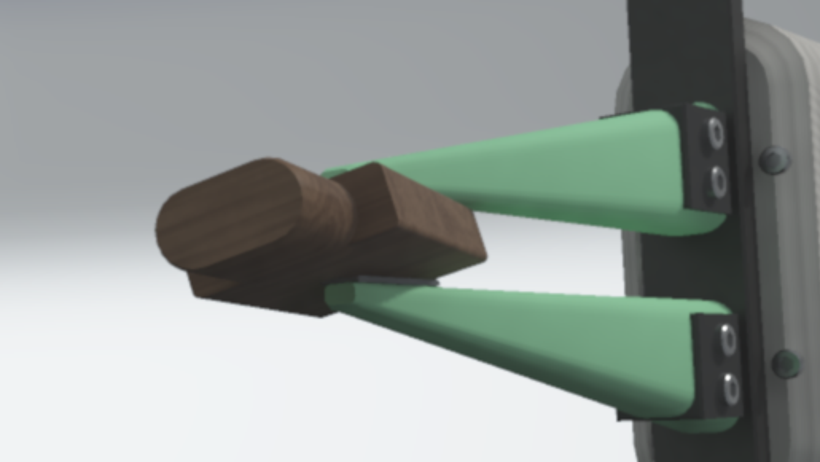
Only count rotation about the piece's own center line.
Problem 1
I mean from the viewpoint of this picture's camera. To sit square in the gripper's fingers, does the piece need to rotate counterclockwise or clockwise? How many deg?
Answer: 14.9° clockwise

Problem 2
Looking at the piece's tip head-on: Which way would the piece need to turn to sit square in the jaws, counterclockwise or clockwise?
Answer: Clockwise

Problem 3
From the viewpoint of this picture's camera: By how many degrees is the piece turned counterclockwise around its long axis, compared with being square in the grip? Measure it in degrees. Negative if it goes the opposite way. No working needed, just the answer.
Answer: 14.9
